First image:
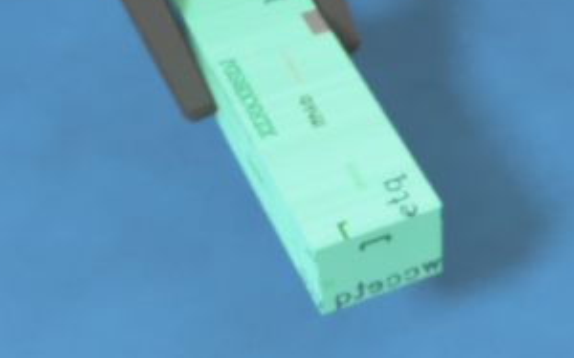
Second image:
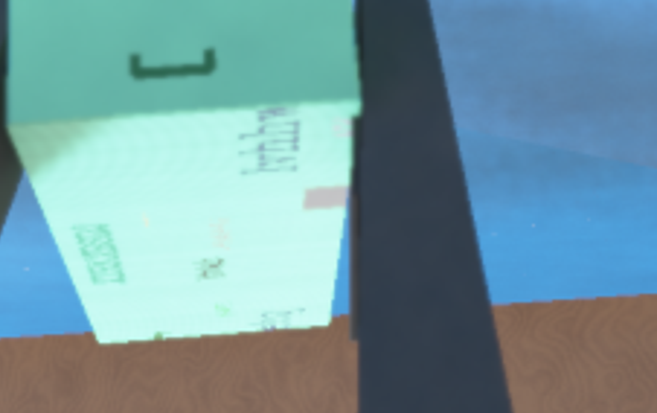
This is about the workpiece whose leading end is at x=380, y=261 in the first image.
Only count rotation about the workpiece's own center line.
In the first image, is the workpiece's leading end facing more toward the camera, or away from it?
toward

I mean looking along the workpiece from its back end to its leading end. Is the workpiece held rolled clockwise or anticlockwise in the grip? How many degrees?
5.0 degrees anticlockwise

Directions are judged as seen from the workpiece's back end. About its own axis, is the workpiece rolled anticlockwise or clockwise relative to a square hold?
anticlockwise

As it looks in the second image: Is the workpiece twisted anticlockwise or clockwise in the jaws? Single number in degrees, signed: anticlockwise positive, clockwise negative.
5.0

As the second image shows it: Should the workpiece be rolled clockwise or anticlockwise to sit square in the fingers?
clockwise
